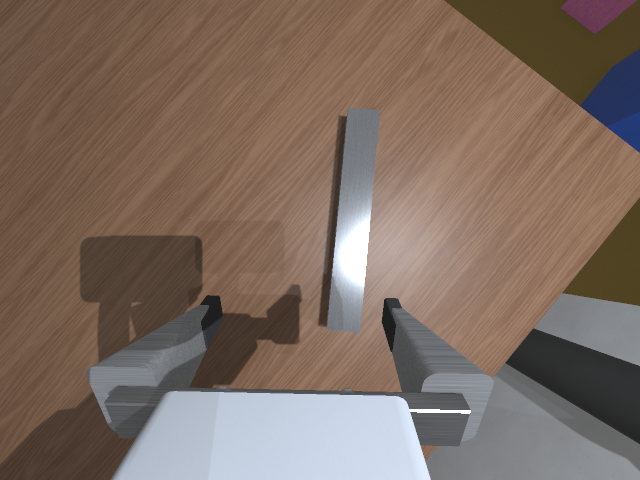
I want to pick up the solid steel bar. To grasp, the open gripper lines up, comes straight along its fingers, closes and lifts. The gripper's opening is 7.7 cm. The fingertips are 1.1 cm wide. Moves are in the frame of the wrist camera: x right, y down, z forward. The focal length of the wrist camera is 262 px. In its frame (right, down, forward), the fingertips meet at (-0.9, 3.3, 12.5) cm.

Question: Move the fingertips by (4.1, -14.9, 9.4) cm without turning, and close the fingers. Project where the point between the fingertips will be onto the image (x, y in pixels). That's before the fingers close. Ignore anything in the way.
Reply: (359, 101)

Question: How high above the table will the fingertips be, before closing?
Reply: 6.1 cm

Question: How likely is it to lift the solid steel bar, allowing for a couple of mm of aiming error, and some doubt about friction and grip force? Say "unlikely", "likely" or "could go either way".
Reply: unlikely

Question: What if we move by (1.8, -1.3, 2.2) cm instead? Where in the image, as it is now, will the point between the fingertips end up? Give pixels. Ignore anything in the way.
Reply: (337, 275)

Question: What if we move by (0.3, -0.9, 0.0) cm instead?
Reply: (308, 291)

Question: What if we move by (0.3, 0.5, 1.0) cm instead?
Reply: (309, 313)

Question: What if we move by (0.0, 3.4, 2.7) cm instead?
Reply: (305, 355)

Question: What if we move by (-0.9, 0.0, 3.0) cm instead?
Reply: (289, 295)

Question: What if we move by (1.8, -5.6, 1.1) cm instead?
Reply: (337, 196)

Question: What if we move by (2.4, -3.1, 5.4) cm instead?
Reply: (342, 243)

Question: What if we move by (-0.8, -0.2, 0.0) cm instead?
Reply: (285, 304)
